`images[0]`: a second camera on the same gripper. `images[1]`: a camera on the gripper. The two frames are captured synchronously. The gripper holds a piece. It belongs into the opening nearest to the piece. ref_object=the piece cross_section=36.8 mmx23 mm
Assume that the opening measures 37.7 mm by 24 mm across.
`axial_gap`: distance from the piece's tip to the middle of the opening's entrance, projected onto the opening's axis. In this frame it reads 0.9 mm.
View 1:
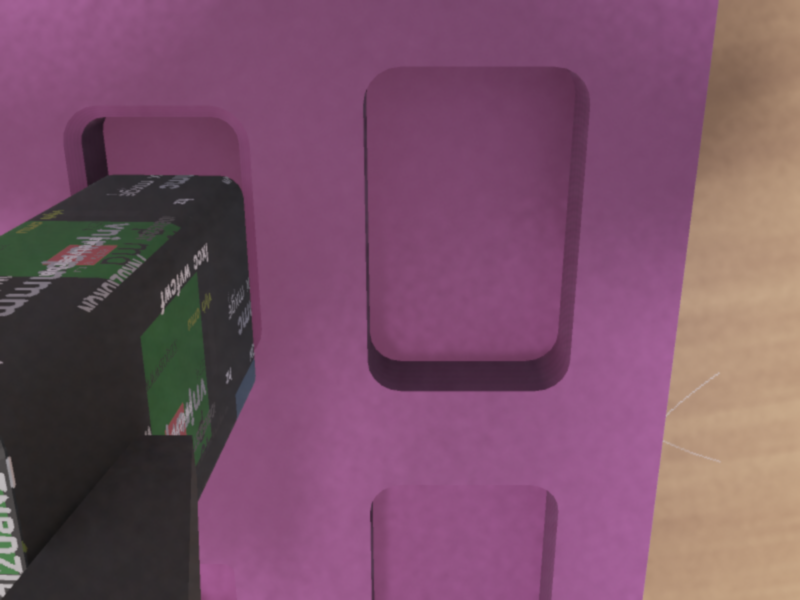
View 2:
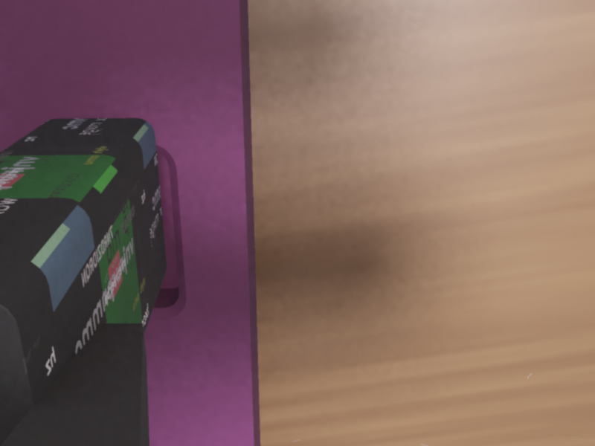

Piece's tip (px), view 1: (178, 289)
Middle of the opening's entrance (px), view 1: (166, 240)
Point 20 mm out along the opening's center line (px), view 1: (127, 284)
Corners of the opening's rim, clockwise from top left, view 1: (73, 119), (234, 119), (251, 350), (105, 350)
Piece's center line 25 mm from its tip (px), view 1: (122, 352)
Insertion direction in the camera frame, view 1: [0.00, -0.36, 0.93]
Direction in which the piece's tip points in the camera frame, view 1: [0.04, -0.35, 0.94]
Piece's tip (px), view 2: (106, 203)
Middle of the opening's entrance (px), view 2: (117, 236)
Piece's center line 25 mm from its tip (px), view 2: (71, 252)
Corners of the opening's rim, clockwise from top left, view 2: (50, 152), (165, 152), (178, 312), (73, 312)
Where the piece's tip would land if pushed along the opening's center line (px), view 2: (107, 202)
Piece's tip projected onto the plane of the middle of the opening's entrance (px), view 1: (179, 287)

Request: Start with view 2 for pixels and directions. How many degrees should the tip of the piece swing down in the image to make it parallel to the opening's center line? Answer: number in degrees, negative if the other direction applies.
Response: 1

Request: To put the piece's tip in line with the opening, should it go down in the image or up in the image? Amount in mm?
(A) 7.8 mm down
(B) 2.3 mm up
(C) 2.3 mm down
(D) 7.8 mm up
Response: A

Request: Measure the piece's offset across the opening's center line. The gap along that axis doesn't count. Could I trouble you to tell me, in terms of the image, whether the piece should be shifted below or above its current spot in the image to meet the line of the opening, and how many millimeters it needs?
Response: Below, 7.8 mm

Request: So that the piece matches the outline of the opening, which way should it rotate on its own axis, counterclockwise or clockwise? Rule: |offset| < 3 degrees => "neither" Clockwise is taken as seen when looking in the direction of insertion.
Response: neither

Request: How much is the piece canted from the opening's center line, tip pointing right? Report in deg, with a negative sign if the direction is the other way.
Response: -2
